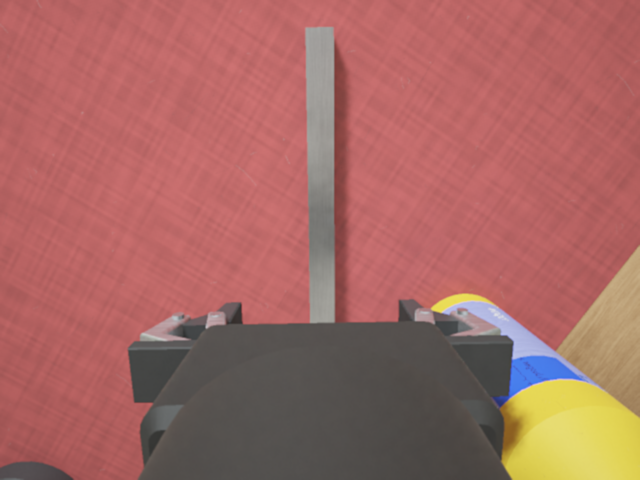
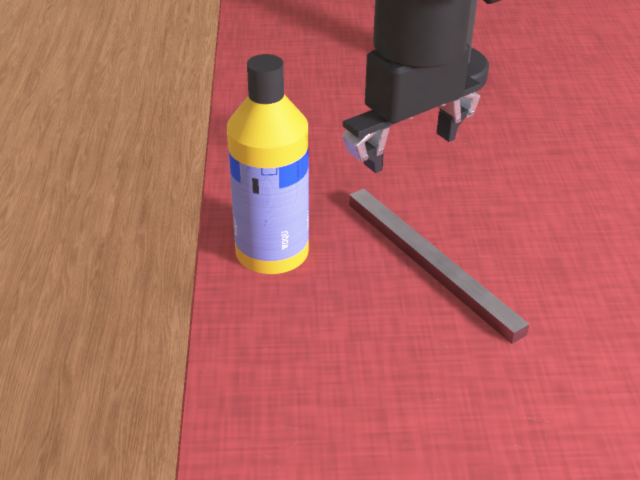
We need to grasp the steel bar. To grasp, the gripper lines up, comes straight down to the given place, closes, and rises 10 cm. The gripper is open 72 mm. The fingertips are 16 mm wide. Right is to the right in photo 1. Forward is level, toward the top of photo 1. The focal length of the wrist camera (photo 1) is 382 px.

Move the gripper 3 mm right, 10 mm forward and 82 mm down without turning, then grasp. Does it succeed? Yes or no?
No

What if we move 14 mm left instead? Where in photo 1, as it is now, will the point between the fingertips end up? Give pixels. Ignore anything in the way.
[291, 317]

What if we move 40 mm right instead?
[406, 317]

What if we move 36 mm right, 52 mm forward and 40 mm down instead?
[386, 196]

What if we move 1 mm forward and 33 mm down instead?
[320, 293]
